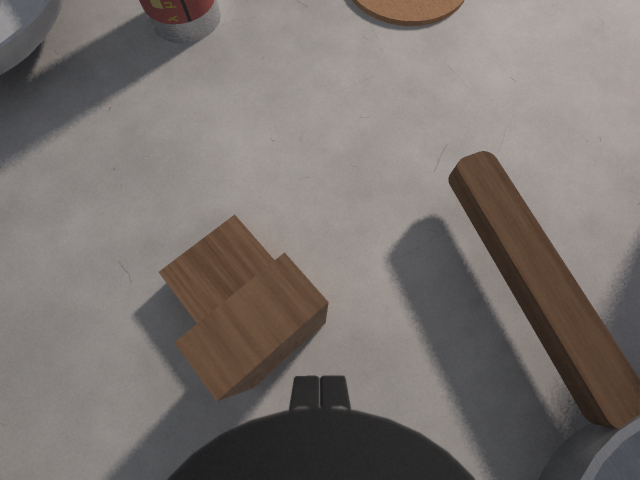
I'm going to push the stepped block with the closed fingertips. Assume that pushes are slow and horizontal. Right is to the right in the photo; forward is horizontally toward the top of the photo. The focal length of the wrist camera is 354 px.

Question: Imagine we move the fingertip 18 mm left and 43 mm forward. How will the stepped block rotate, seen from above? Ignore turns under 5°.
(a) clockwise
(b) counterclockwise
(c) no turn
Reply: b
